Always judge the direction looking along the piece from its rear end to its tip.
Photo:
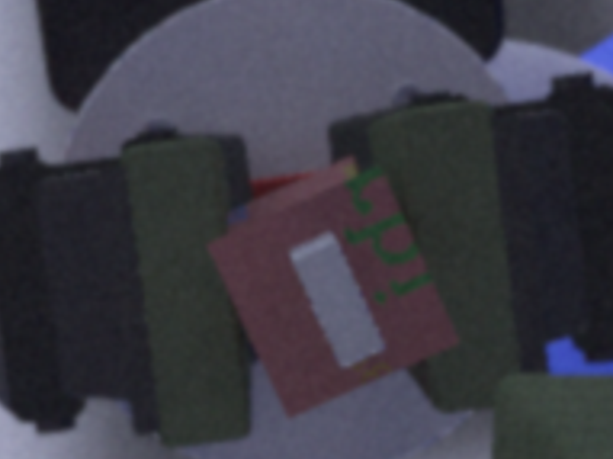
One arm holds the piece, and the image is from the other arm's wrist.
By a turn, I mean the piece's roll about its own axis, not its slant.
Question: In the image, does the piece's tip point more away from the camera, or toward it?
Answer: toward

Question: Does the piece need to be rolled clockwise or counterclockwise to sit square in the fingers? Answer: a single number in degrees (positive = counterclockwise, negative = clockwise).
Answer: 17

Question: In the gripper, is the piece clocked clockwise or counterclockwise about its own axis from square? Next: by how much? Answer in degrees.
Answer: clockwise, 17°
